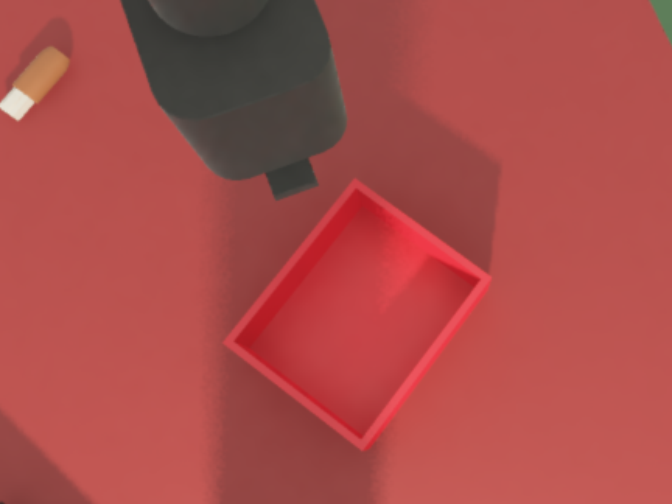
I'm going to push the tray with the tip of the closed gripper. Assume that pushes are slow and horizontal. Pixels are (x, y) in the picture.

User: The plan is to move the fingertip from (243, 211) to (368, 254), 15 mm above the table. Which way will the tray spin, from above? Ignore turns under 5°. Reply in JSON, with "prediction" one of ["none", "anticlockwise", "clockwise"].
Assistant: {"prediction": "clockwise"}
